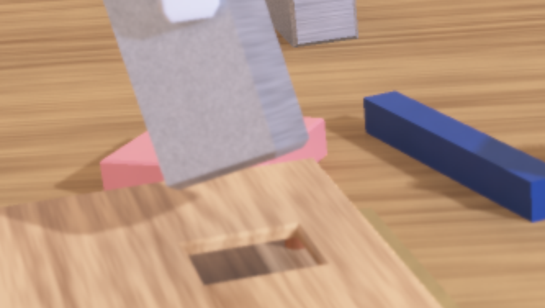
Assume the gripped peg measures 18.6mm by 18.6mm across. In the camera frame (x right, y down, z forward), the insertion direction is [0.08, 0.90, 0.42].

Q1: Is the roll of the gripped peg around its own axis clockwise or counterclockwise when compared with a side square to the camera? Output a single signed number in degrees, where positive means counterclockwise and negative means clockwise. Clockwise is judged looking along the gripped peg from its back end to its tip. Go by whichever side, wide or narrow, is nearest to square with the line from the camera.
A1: -19.2
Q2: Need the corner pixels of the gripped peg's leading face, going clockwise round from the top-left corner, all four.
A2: (178, 190), (212, 177), (303, 147), (274, 159)
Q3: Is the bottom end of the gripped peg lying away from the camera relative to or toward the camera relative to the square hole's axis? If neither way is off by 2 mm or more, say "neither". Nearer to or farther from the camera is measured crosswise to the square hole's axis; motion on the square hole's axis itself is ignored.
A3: away
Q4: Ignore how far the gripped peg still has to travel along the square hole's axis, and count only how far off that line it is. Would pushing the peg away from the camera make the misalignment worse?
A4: Yes
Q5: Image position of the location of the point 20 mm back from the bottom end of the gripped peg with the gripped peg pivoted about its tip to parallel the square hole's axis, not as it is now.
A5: (228, 42)
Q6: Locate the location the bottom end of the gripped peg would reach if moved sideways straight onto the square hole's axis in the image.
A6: (243, 179)
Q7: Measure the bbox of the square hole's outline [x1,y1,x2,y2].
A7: [182, 224, 324, 284]
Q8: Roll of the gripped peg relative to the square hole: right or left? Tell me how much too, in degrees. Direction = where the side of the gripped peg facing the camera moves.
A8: left, 27.1°
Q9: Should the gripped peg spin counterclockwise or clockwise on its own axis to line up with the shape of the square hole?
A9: counterclockwise
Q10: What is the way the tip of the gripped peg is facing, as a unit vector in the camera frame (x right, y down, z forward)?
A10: [0.31, 0.94, 0.15]
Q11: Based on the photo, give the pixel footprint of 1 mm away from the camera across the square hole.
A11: 2.3
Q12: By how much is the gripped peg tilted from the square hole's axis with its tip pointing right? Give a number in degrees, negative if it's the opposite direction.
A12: +12.3
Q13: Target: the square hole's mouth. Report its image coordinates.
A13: (251, 253)
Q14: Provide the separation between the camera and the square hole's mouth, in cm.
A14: 26.1 cm
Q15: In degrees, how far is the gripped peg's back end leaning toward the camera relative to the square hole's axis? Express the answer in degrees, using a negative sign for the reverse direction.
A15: -16.9
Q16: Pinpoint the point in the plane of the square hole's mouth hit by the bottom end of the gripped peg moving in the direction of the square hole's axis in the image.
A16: (250, 241)
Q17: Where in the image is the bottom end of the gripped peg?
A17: (242, 168)
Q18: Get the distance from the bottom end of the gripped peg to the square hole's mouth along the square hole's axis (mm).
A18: 12.2 mm
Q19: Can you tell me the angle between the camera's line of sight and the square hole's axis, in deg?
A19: 69.2°
